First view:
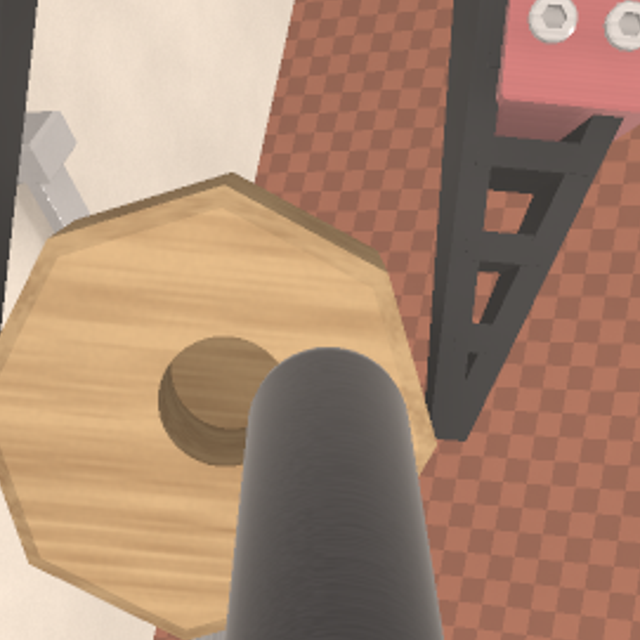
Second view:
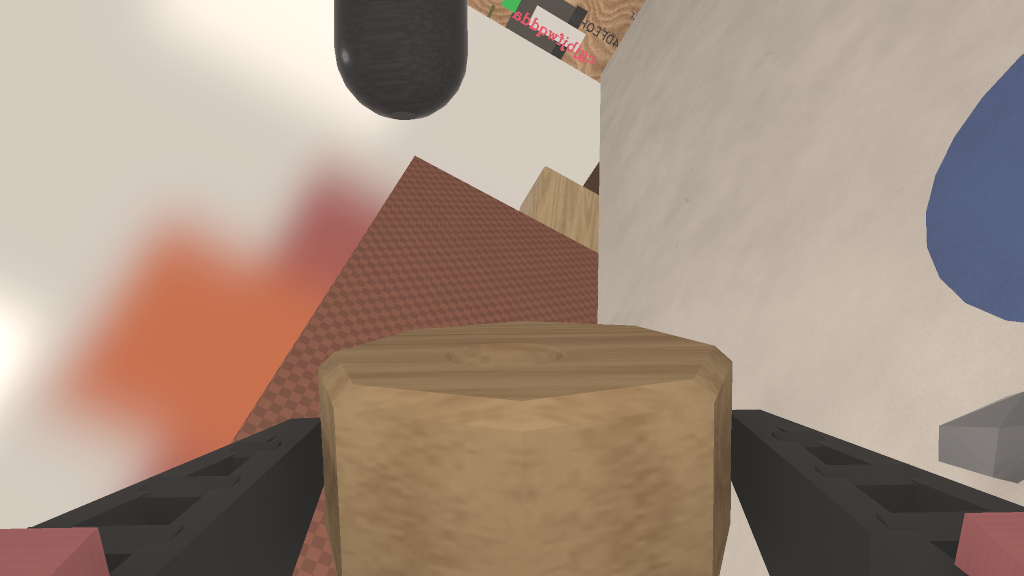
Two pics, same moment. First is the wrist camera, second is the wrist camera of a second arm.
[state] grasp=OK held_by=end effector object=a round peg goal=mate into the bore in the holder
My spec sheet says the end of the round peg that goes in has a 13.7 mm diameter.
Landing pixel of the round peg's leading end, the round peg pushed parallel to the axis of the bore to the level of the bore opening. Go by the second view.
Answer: x=412, y=368
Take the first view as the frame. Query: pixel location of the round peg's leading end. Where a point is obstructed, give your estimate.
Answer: x=327, y=399
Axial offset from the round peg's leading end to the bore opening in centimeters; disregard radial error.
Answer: 2.7 cm
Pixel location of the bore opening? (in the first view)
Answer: x=224, y=402
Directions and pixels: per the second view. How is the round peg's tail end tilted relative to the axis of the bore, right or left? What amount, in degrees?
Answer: Right, 1°
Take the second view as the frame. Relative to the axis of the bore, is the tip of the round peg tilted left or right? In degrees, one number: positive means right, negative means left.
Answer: -1
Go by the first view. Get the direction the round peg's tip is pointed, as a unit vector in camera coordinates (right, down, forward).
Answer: [-0.01, -0.40, 0.92]
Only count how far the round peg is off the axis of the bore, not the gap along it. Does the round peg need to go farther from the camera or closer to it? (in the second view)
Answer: Farther from the camera, by 6 mm.
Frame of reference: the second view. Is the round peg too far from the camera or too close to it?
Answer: Too close to the camera, by 6 mm.
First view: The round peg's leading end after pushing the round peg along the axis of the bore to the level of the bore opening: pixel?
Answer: x=322, y=346
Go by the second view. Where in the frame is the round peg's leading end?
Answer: x=403, y=116
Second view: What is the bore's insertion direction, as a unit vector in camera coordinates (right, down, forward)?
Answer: [0.02, 1.00, 0.10]
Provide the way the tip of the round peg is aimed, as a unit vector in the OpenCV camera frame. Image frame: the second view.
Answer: [0.02, 1.00, -0.05]
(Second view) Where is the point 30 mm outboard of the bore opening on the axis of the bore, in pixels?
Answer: x=499, y=94
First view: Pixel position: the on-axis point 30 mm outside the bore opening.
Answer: x=208, y=475
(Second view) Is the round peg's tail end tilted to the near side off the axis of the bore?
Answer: No
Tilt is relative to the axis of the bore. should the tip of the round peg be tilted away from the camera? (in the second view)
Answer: yes
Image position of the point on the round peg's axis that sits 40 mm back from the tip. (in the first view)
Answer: x=333, y=619
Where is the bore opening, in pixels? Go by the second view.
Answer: x=505, y=353
